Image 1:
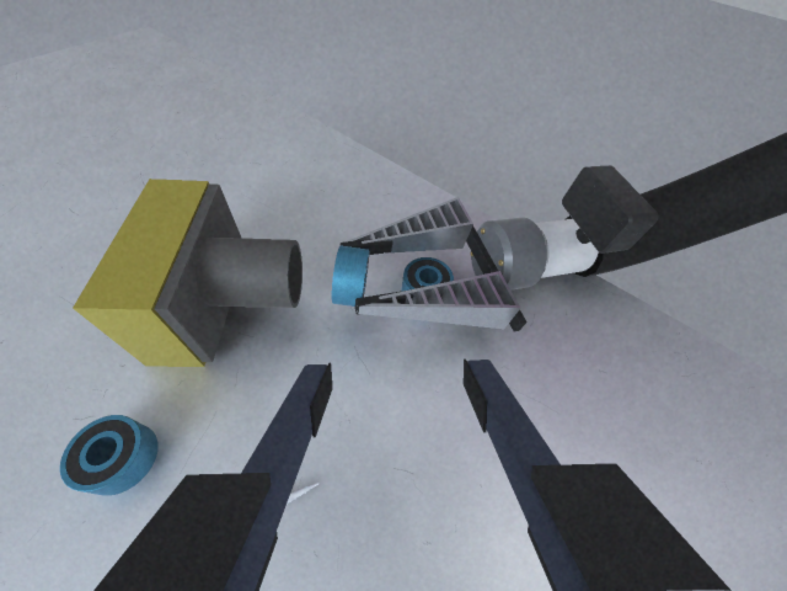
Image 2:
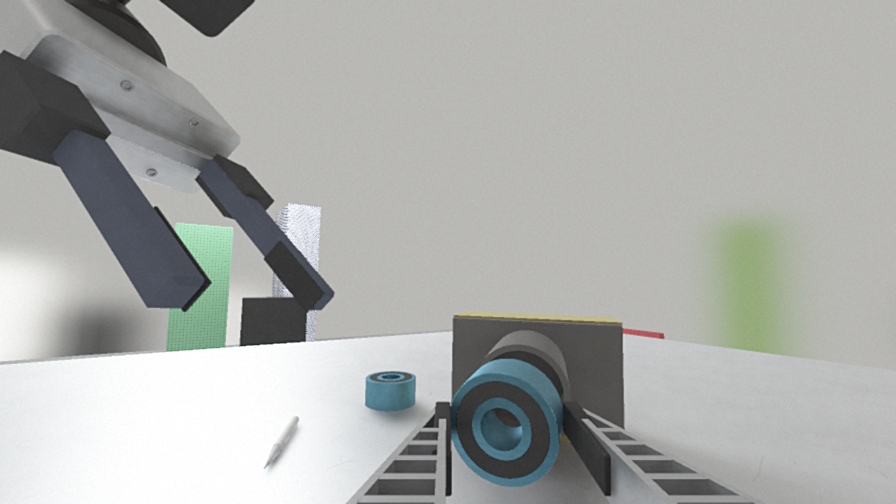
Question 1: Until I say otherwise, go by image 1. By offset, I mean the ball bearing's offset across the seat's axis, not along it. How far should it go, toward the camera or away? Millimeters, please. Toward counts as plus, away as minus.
-2.5 mm
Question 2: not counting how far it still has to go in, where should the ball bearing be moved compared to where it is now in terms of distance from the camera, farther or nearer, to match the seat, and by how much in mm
farther, 2.5 mm
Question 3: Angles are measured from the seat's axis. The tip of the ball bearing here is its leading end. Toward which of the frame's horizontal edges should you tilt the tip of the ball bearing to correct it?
Toward the bottom edge
